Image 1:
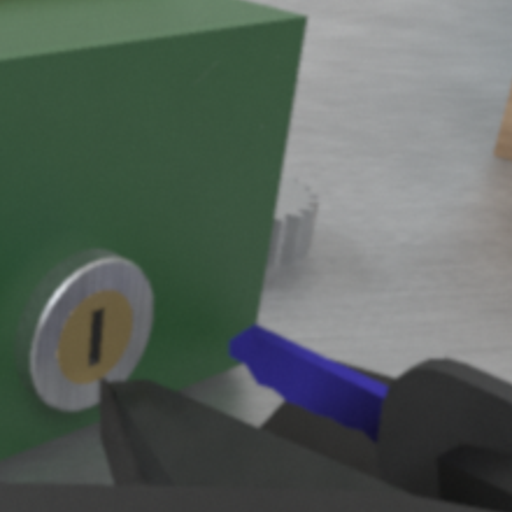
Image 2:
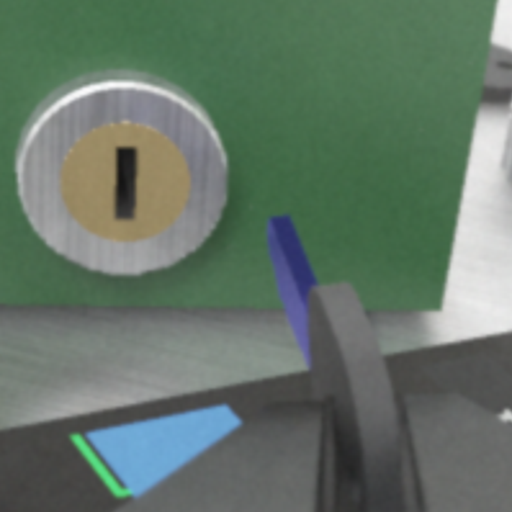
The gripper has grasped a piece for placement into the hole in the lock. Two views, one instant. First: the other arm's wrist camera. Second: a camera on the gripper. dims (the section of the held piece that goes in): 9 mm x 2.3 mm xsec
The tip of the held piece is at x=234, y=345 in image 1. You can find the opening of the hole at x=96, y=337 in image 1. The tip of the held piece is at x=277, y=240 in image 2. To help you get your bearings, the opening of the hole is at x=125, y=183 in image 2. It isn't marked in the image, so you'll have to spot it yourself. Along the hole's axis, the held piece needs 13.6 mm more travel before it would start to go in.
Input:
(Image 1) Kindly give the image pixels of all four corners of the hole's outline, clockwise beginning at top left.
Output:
x=92, y=311, x=104, y=307, x=99, y=363, x=87, y=367
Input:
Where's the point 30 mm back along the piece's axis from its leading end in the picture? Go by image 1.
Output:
x=402, y=430
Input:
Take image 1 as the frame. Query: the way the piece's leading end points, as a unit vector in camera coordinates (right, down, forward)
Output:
[-0.65, -0.45, 0.61]
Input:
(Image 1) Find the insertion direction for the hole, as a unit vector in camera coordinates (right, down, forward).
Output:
[-0.65, -0.45, 0.61]
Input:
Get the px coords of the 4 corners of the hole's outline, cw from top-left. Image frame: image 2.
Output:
x=116, y=146, x=138, y=147, x=135, y=220, x=113, y=219
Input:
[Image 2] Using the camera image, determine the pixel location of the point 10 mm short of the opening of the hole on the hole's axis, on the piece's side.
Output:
x=135, y=222
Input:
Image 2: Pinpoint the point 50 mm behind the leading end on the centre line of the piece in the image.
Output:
x=378, y=498
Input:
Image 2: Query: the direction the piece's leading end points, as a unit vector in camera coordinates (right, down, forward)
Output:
[-0.28, -0.60, 0.75]
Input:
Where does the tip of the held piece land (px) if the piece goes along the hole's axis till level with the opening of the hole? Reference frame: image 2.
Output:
x=257, y=188
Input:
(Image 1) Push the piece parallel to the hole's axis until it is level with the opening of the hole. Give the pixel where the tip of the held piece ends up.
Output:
x=170, y=312
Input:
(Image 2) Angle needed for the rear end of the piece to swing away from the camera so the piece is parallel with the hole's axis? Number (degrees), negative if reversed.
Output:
0
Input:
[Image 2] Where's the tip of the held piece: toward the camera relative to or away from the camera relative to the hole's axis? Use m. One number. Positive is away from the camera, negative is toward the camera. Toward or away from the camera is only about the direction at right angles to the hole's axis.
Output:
0.0052
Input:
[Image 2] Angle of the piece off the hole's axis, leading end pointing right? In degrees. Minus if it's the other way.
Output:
0
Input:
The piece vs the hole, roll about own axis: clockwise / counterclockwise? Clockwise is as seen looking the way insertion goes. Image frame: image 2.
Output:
Counterclockwise
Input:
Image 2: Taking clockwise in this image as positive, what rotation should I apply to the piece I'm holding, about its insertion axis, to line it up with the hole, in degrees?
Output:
+10°
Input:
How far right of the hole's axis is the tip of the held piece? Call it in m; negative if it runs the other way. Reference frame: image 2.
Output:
0.0146
